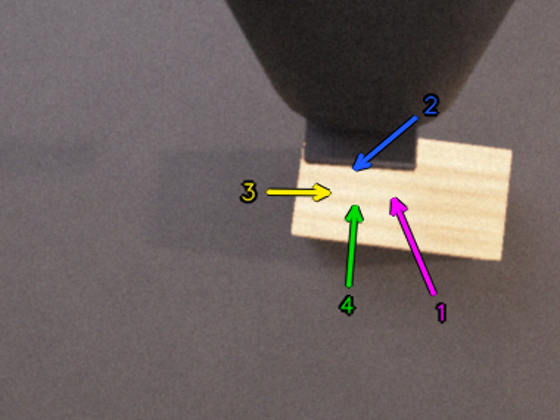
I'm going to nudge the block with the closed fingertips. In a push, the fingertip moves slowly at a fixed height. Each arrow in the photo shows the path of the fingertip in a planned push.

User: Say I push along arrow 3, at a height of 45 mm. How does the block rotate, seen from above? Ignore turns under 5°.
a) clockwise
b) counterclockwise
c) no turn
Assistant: c
